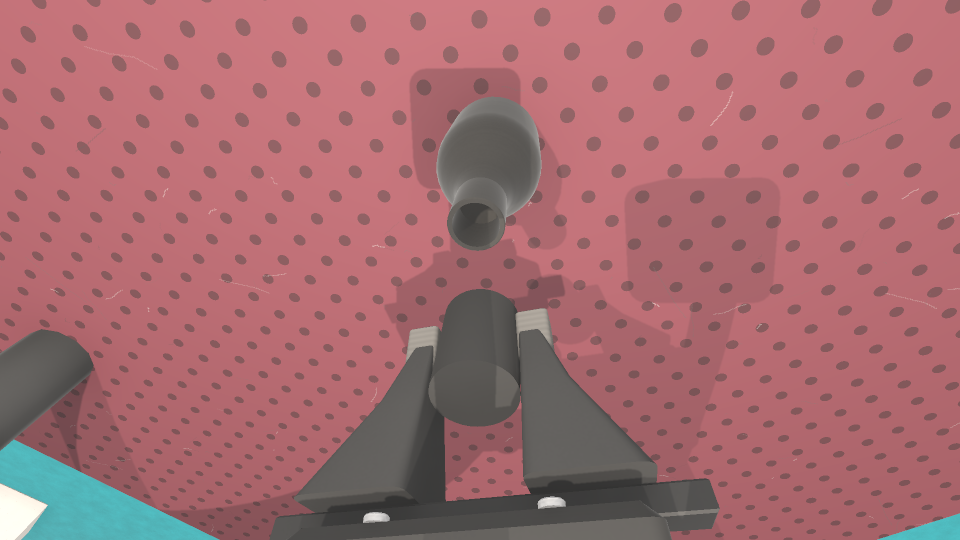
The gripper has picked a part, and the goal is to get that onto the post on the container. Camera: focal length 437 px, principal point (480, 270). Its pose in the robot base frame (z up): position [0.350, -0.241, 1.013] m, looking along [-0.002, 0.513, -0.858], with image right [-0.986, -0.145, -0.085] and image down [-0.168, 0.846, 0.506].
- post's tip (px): (475, 225)
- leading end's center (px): (481, 319)
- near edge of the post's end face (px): (480, 198)
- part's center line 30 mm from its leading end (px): (474, 392)
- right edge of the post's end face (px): (504, 230)
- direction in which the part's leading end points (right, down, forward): [0.06, -0.50, 0.86]
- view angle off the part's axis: 37.0°
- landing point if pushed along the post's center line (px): (483, 307)
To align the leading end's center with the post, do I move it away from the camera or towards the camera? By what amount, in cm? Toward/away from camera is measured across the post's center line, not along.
towards, 2.8 cm
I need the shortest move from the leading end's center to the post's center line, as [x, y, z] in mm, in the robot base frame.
[6.5, -28.1, 0.0]
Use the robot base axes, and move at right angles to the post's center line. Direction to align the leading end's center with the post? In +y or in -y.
-y
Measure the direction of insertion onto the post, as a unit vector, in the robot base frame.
[0.00, 0.00, -1.00]
